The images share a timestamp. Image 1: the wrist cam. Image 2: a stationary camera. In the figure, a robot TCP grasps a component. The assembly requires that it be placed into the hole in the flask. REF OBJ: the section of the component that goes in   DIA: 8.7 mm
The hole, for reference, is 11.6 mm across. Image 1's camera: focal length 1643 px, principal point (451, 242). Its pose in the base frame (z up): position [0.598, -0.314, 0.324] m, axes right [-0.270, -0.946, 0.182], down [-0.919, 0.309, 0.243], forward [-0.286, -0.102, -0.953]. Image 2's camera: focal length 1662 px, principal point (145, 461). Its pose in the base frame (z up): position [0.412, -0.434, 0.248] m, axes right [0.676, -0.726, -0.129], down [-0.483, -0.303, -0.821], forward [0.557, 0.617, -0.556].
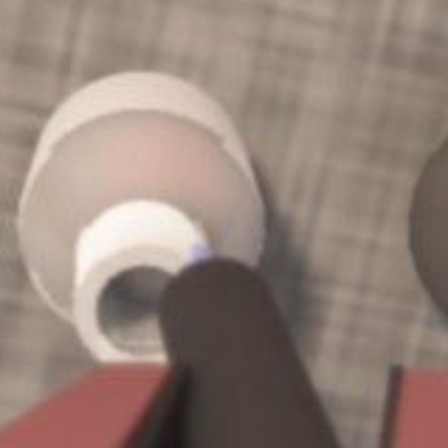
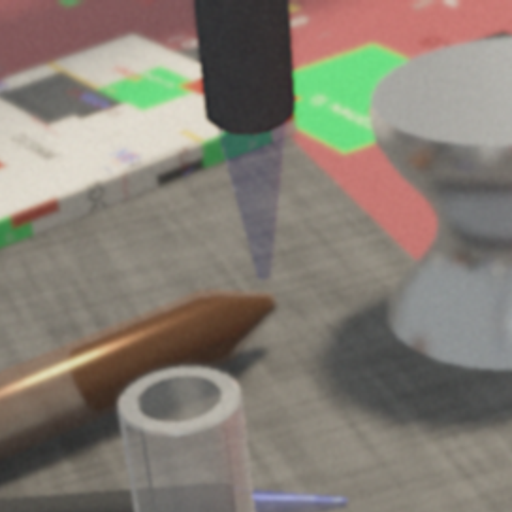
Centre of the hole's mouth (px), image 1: (144, 311)
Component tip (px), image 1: (195, 250)
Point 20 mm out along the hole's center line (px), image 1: (144, 362)
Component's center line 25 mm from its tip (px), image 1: (217, 317)
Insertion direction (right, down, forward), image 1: [-0.18, -0.24, 0.95]
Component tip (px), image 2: (264, 276)
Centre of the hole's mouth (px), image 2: (179, 398)
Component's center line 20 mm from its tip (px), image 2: (252, 135)
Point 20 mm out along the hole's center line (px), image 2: (160, 266)
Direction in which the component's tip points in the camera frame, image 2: [0.11, 0.79, 0.60]
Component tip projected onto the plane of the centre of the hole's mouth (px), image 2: (275, 384)
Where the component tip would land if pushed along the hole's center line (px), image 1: (191, 216)
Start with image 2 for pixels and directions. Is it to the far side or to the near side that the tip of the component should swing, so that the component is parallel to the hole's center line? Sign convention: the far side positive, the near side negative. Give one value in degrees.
-3
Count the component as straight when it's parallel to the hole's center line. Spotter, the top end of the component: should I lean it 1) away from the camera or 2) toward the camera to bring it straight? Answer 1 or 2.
1
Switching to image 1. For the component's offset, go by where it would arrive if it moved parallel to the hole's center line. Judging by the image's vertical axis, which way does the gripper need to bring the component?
Down
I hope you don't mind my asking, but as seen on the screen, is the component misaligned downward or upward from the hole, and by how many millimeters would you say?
Upward, 11.6 mm
